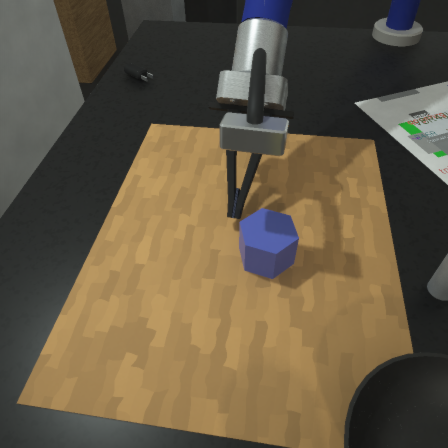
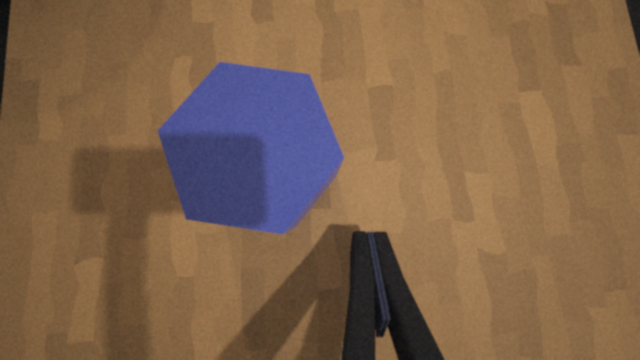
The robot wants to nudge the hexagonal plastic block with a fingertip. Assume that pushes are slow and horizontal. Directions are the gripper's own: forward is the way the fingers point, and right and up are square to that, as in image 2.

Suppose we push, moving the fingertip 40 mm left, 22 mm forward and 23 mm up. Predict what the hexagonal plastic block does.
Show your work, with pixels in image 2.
The push goes from (368, 242) to (272, 163).
In image 2, it goes mostly left.
The center of mass is at (264, 158). Projected to the push's height, it's at (268, 161).
The push's line passes through the center of mass.
Pushing left, through the center of mass, slides it with almost no turn.
Answer: It slides along with almost no turn.

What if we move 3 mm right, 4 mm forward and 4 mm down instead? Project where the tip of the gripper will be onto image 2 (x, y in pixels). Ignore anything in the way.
(372, 240)

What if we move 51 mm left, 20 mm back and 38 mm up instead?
(192, 205)
